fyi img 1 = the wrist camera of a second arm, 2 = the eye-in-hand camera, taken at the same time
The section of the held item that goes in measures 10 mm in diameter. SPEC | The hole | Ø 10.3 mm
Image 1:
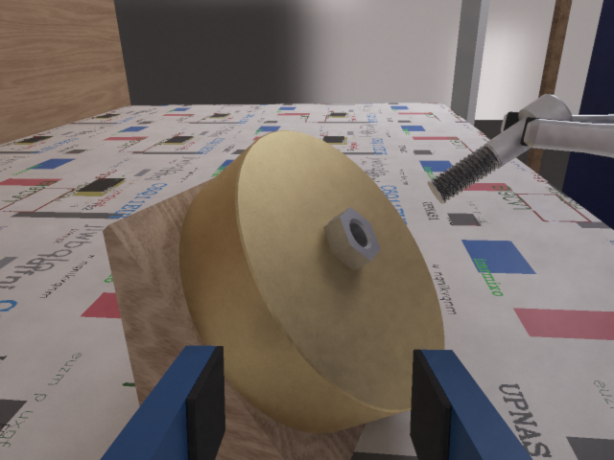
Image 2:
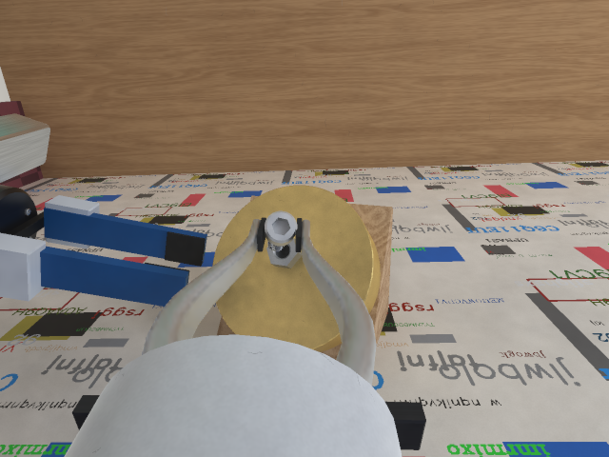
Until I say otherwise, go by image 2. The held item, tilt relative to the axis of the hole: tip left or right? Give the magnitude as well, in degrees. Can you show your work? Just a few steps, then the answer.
Tip at (276, 243)
30 mm back along its center line: (278, 233)
If it were straight, that would be at (254, 228)
The difference has a component of 22.7 px right
At about 1.8 px/mm, that's 22.7 / 1.8 = 12.6 mm
Its rear end leans asin(12.6 / 30) = 25° that way, so its tip points left
Final answer: left, 25 deg
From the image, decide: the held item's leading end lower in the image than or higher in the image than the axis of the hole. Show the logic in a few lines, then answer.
Tip at (276, 243), hole at (281, 250)
Gap along the axis ≈ 28.6 mm
Pushed straight in, it lands at (292, 255)
Its miss has a component of 6.2 px down in the image
Scale that way ≈ 1.47 px/mm
Offset = 6.2 / 1.47 = 4.2 mm
Final answer: lower
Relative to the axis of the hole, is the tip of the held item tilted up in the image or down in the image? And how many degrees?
up, 6 deg
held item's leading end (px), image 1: (434, 193)
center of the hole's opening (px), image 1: (360, 233)
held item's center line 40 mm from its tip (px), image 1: (538, 125)
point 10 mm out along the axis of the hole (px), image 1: (382, 220)
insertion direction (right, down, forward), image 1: [-0.69, 0.45, 0.57]
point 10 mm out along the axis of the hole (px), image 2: (276, 246)
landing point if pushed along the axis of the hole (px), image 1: (371, 231)
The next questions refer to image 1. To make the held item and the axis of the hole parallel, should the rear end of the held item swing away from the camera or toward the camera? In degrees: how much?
toward, 26 deg
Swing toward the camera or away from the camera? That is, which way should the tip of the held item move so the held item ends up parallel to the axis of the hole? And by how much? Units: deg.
away, 26 deg
